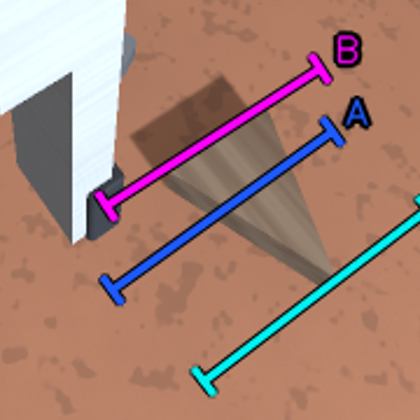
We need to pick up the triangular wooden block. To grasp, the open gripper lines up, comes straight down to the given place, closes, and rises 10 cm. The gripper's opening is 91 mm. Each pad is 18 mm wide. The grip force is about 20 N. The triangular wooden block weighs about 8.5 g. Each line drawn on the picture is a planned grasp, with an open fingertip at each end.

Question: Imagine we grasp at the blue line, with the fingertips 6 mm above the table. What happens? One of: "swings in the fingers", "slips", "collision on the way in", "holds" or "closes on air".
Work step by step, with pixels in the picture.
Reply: Open fingertips: (112, 290) and (332, 131)
Way in: clear.
The fingers overlap it by 6 mm from their tips.
Width at the pads: 35 mm
Once gripped, the pads press on it about 20° from head-on.
Weight: about 8.5 g
Center of mass: (252, 189), 1 mm horizontally from the middle of where it's gripped
The pads can hold that.
Answer: holds
